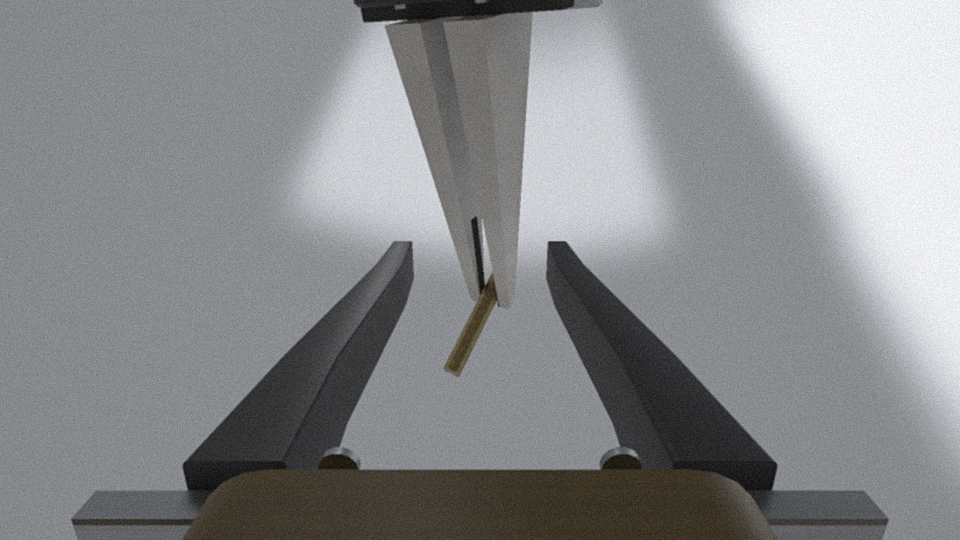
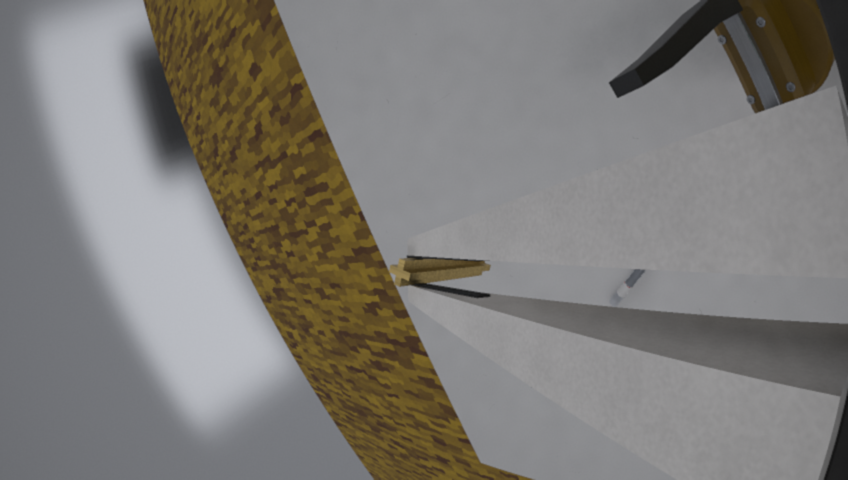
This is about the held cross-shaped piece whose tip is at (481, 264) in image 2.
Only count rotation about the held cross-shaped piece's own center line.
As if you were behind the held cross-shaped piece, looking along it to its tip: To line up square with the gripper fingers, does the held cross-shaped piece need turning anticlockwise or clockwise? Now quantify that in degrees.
Anticlockwise, 17 deg
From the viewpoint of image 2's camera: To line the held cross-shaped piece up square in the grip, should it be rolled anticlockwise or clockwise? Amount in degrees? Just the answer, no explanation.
Anticlockwise, 17 deg
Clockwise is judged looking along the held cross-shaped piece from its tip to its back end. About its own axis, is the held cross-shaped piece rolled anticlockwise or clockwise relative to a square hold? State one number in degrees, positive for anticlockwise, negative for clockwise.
17
